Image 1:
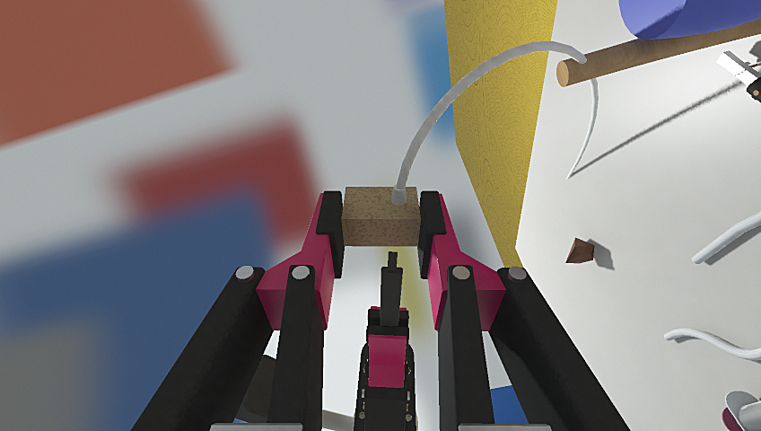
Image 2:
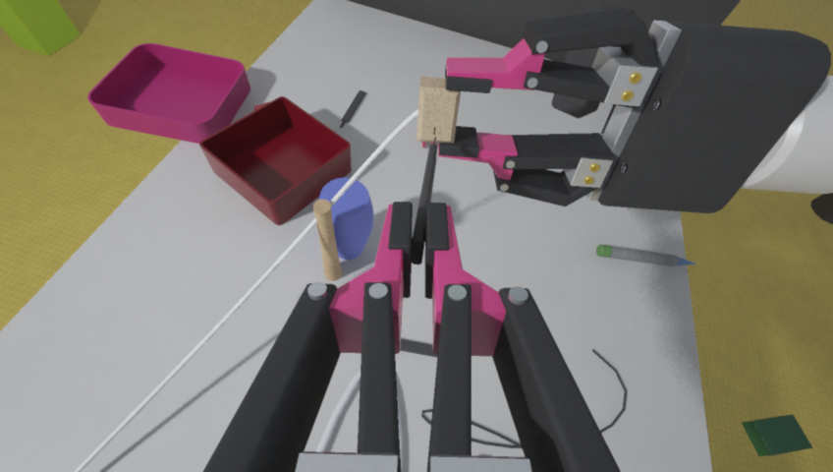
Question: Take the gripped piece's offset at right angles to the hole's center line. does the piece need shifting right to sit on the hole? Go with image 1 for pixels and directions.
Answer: yes

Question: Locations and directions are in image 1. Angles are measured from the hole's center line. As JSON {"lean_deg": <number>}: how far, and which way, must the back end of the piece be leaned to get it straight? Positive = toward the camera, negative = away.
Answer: {"lean_deg": 6}

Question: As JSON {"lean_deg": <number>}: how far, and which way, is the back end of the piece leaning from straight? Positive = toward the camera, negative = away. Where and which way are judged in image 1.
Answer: {"lean_deg": -6}

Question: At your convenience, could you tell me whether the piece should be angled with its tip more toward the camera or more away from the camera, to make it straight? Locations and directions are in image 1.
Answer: Away
